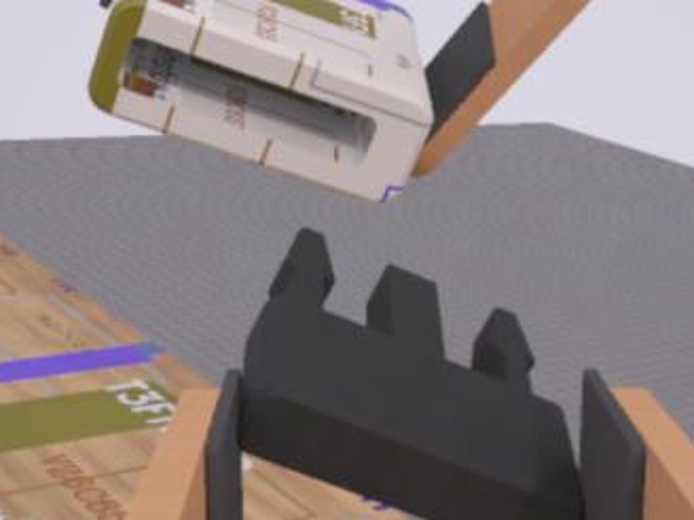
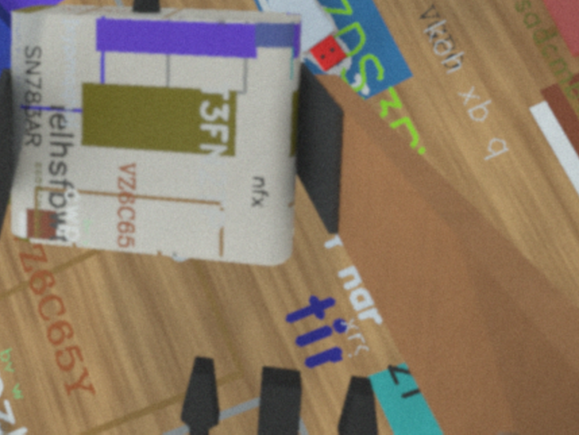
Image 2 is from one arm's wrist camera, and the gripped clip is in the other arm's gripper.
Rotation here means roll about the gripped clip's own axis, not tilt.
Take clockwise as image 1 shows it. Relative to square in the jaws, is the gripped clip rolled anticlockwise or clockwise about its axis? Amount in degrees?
clockwise, 25 degrees
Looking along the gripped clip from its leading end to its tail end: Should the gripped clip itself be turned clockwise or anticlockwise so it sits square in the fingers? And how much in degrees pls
clockwise, 25 degrees
